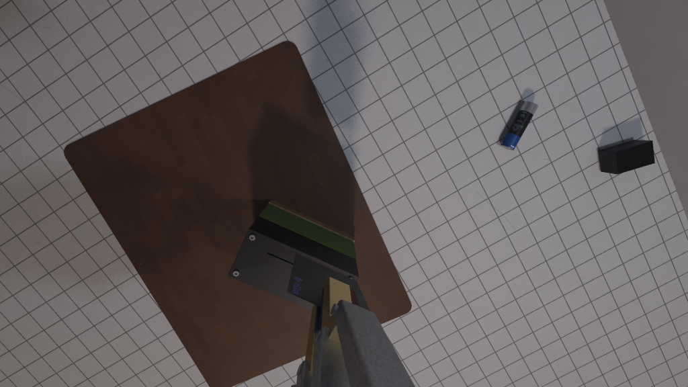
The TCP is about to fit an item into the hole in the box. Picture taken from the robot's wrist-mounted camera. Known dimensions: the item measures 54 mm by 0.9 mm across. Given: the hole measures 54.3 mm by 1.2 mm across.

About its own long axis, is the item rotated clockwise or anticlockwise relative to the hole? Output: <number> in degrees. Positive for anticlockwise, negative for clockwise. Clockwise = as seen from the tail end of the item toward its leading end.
-1

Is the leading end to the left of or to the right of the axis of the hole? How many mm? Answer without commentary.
right, 23.4 mm

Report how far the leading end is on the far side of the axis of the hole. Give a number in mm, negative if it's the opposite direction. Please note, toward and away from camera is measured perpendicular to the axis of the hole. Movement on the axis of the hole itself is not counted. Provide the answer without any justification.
-6.2

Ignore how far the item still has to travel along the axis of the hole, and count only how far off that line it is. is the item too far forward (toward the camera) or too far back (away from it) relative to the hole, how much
too far forward, 6.2 mm

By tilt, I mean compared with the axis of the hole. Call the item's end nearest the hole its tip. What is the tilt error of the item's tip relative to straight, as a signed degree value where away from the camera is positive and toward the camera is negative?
+10°

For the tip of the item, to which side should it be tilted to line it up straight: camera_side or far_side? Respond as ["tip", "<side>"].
["tip", "camera_side"]

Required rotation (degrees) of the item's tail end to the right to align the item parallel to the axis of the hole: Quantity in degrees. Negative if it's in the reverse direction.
-2

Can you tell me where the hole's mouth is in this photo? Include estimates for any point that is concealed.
[297, 266]

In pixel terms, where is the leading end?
[326, 267]

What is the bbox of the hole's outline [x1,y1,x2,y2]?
[268, 252, 326, 278]

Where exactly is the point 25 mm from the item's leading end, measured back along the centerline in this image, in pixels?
[327, 277]

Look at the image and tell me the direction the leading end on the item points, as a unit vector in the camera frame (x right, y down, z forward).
[-0.10, -0.03, 0.99]

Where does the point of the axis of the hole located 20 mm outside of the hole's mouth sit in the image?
[294, 277]

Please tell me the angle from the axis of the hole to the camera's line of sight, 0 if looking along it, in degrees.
25°

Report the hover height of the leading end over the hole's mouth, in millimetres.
8.7 mm

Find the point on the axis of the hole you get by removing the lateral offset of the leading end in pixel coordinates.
[296, 270]

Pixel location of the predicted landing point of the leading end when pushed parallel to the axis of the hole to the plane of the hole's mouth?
[326, 263]

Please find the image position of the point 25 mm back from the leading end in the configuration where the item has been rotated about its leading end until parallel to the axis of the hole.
[325, 282]

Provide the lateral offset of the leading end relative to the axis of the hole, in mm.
24.2 mm
